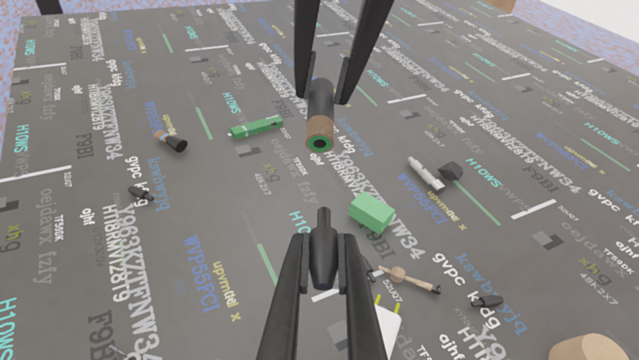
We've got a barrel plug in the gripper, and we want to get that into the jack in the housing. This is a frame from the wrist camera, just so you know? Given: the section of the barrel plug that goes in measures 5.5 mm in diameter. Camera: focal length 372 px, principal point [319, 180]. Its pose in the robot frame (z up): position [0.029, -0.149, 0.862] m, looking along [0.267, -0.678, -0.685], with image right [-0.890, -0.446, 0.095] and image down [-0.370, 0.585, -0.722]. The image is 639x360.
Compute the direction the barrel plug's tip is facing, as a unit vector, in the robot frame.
[0.44, -0.88, 0.17]
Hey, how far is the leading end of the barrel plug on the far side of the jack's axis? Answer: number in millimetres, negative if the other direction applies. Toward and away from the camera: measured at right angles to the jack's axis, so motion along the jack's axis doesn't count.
0.8
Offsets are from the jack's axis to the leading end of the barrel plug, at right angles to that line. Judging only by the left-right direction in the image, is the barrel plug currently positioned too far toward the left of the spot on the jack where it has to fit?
No
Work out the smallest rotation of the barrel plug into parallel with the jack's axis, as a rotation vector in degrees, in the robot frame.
[0, 0, 0]
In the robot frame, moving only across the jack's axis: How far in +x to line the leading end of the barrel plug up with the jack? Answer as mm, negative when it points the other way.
2.2
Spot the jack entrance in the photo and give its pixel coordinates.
[319, 143]
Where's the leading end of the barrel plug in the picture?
[324, 209]
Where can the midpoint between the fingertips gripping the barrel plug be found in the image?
[323, 236]
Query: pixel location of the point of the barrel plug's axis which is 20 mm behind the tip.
[323, 253]
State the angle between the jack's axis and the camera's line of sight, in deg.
48 degrees
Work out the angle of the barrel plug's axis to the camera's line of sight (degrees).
58 degrees
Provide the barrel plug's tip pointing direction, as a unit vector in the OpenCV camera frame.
[0.02, -0.80, 0.60]
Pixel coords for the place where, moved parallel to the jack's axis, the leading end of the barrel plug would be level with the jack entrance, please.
[324, 145]
